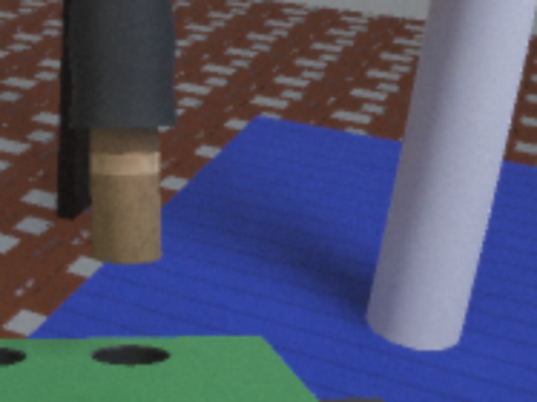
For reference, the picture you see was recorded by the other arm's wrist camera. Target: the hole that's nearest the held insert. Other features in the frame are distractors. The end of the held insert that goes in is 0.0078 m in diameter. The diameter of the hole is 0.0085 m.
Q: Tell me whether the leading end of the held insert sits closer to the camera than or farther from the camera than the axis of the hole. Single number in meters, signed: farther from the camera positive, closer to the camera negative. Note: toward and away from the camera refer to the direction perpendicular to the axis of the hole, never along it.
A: 0.0000

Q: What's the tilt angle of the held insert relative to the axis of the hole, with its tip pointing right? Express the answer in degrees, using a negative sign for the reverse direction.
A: 0

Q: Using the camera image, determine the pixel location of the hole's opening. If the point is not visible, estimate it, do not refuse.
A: [129, 354]

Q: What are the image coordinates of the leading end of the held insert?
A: [127, 258]

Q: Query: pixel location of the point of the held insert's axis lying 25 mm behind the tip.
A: [121, 36]

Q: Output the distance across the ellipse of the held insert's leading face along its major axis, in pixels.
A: 69 px

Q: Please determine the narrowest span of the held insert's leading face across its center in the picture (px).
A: 11 px

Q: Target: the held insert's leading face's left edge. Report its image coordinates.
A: [92, 258]

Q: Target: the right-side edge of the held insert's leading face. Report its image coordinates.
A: [161, 258]

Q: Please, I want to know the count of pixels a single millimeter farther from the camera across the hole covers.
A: 2.3

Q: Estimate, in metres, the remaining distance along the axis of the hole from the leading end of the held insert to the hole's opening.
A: 0.0105 m

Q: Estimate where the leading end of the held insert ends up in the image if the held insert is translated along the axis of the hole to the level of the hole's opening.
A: [129, 354]

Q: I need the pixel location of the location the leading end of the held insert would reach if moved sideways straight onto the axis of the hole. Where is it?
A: [127, 258]
